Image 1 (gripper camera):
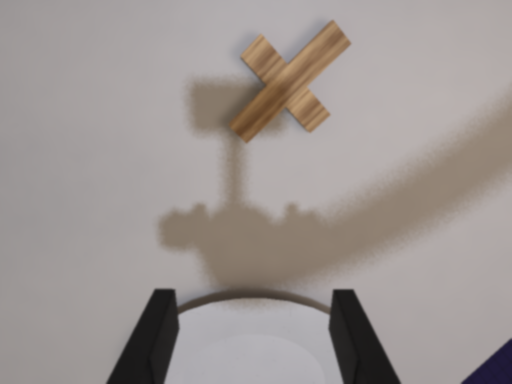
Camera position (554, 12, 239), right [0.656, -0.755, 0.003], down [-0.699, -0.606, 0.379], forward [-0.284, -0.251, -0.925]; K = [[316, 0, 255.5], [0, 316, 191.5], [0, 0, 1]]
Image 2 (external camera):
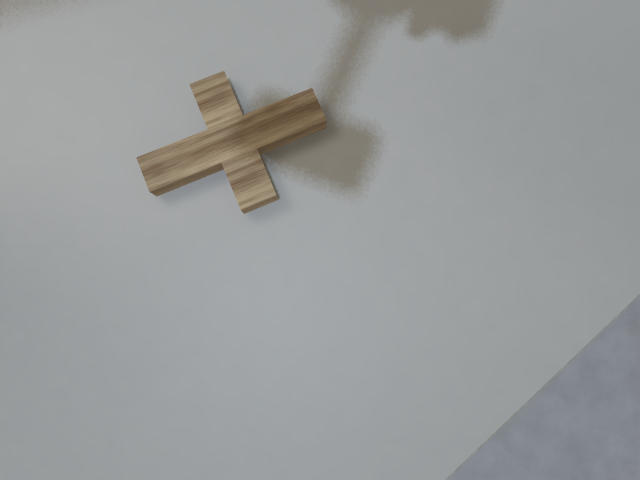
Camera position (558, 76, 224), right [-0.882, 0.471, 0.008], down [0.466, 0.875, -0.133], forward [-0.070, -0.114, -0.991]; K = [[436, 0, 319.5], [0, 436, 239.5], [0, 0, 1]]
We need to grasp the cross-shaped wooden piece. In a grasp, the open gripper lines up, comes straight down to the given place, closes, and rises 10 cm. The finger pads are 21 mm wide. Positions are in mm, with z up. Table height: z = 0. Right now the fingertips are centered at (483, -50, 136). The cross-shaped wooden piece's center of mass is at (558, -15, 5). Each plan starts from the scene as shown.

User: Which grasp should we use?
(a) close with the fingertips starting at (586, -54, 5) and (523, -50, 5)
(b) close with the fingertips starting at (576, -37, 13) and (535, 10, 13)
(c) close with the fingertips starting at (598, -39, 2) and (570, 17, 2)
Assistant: (a)

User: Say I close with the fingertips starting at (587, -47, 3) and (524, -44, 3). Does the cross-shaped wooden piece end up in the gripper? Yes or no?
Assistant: Yes

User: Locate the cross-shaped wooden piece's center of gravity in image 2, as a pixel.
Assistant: (234, 142)

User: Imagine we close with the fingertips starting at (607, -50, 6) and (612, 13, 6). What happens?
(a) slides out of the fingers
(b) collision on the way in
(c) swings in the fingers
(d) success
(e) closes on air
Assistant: d

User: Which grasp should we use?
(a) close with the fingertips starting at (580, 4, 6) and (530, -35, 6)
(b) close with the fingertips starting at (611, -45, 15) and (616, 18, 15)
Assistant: (a)

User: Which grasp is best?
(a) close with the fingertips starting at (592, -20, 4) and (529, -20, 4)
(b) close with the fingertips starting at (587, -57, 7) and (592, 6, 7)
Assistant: (b)

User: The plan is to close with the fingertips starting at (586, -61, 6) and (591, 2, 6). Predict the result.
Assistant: It's held firmly, and lifts cleanly.
